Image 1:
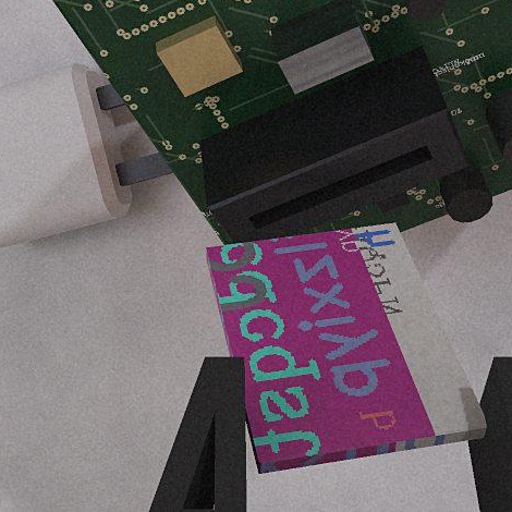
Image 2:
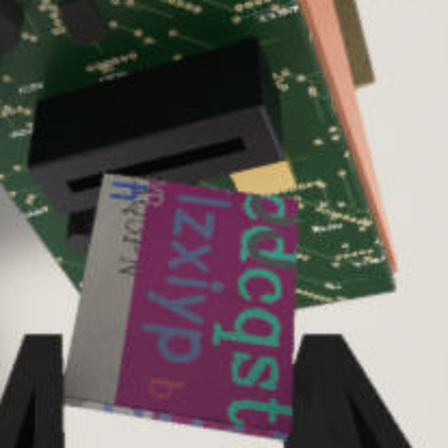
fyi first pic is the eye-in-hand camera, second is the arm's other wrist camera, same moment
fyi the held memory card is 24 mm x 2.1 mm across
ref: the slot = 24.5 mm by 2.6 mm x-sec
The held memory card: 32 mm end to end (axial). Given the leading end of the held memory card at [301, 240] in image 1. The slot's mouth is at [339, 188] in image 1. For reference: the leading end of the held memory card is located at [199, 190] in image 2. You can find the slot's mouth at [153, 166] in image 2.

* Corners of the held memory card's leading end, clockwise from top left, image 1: [205, 246], [395, 221], [393, 234], [206, 258]
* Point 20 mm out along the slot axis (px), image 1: [368, 306]
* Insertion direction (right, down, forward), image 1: [-0.09, -0.69, 0.72]
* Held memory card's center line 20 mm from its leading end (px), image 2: [184, 323]
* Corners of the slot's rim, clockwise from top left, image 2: [65, 181], [241, 136], [247, 150], [72, 193]
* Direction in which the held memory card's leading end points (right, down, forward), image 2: [0.18, -0.76, 0.63]
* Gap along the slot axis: 6 mm
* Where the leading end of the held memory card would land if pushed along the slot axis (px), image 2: [198, 155]
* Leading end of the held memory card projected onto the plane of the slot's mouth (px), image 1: [294, 206]

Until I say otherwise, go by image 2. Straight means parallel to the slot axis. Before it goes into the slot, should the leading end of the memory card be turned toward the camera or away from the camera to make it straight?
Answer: away

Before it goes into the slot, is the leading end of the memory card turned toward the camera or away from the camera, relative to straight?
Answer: toward

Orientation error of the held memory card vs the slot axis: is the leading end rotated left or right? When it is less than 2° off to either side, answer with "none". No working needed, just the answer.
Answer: Right

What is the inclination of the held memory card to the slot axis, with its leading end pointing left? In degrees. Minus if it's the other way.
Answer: -5

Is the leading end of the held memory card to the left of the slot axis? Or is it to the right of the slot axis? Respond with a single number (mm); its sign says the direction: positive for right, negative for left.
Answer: 6

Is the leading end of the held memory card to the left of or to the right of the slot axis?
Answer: Right

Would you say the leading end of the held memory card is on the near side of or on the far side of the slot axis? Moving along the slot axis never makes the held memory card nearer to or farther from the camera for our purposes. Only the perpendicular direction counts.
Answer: Near side

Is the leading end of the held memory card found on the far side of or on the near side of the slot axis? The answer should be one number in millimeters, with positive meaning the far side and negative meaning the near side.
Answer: -2

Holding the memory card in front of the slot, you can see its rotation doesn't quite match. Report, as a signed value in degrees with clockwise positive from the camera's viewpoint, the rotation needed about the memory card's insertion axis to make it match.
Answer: -25 degrees

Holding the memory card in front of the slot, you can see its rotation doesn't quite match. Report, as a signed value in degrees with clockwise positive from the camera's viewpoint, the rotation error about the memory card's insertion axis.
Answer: +25 degrees

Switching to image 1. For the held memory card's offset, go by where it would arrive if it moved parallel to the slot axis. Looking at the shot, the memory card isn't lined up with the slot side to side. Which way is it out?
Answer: Left

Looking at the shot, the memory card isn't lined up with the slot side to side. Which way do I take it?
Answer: Right
